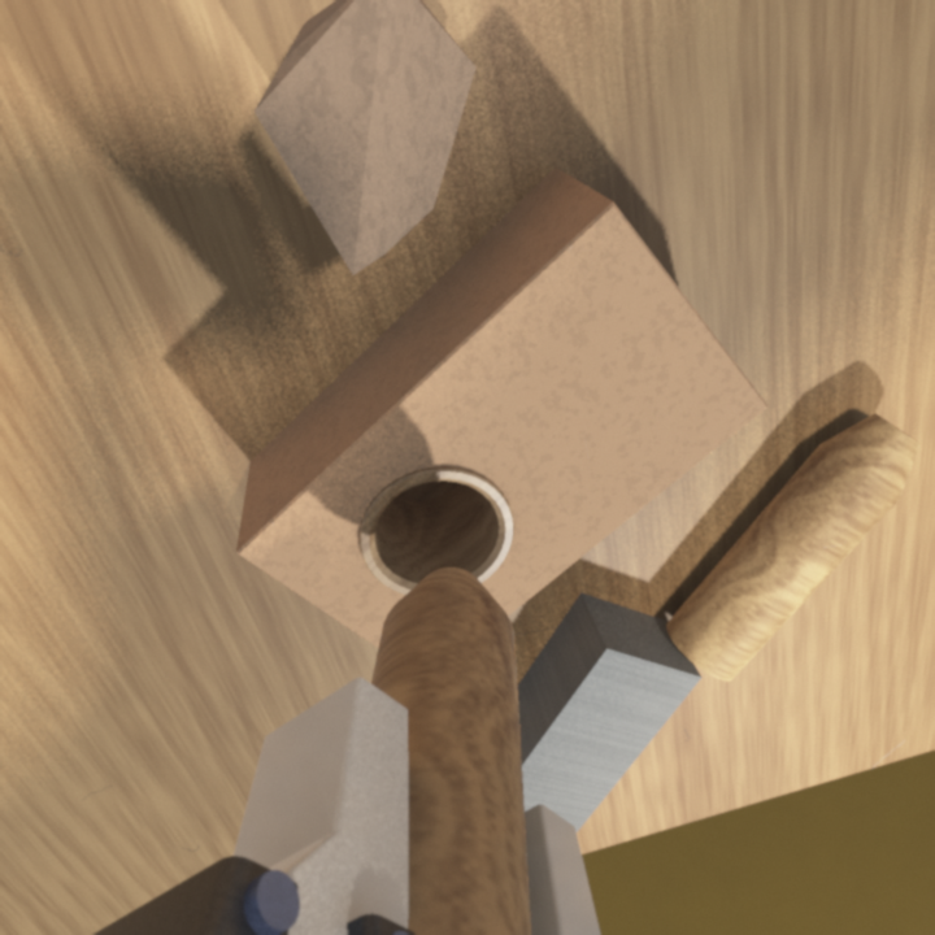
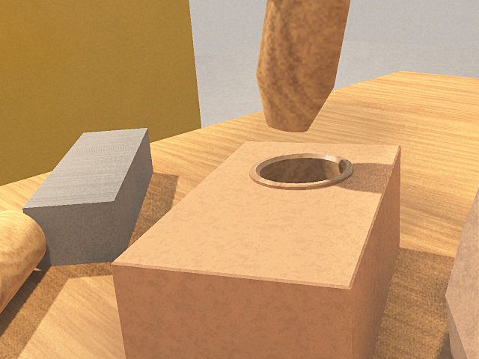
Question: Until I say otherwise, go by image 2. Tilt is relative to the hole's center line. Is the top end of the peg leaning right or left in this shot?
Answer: Right.
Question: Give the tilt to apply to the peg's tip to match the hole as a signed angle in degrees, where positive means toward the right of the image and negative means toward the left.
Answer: +12°
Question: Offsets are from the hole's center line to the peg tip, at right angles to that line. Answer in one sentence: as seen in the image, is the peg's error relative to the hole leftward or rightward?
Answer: Its error is leftward.
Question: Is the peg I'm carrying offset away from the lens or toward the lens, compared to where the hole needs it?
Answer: It's offset away from the lens.
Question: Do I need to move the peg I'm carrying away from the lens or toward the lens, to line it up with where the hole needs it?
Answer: I need to move it toward the lens.
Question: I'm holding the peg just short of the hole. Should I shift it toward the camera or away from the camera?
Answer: I should shift it toward the camera.
